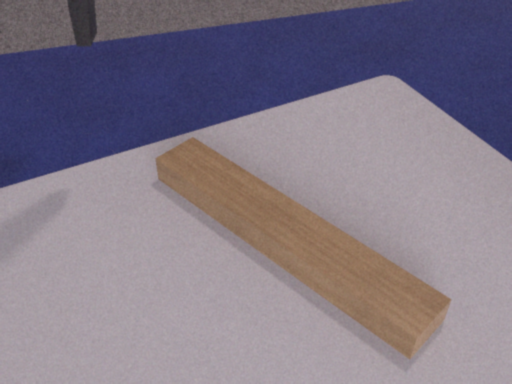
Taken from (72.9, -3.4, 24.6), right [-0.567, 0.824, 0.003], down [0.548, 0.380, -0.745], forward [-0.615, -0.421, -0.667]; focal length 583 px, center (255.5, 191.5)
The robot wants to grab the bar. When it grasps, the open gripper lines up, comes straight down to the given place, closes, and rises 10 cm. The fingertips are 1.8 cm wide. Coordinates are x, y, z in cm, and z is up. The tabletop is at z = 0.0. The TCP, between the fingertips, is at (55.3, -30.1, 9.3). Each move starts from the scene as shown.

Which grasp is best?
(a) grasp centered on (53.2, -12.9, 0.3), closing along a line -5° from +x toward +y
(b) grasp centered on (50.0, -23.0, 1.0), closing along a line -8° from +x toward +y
(a)

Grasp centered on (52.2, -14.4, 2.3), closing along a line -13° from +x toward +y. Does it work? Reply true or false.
false

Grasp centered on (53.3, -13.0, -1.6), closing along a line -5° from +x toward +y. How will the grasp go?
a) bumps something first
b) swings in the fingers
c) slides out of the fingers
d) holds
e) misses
a

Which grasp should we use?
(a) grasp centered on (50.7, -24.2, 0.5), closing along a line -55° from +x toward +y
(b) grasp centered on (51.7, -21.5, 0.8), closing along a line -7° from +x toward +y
(b)

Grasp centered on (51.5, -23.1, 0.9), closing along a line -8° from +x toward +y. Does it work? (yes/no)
yes

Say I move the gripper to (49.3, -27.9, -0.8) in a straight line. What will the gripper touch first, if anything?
The table

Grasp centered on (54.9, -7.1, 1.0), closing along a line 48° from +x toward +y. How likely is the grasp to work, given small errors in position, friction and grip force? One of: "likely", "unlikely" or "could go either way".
unlikely

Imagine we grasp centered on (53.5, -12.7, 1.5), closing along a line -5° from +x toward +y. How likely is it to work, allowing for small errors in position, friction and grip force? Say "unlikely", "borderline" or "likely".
borderline
